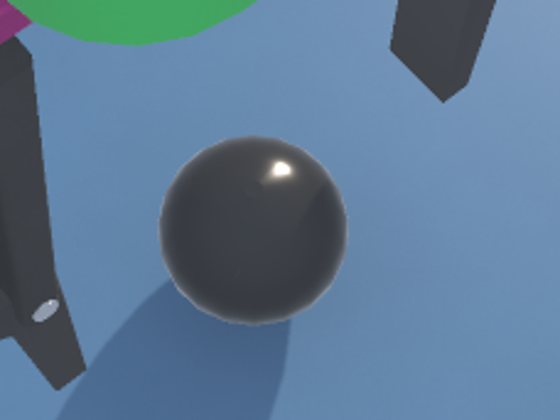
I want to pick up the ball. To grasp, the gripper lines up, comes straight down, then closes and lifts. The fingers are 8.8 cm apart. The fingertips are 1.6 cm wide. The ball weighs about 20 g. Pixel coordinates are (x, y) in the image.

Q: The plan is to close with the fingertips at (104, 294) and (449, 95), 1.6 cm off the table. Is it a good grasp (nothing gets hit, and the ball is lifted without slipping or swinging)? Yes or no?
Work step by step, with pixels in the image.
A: Way in: clear.
The fingers overlap it by 2.3 cm from their tips.
Width at the pads: 3.9 cm
Once gripped, the pads press on it head-on.
Weight: about 20 g
Center of mass: (253, 230), 0.6 cm horizontally from the middle of where it's gripped
The pads can hold that.
Answer: Yes
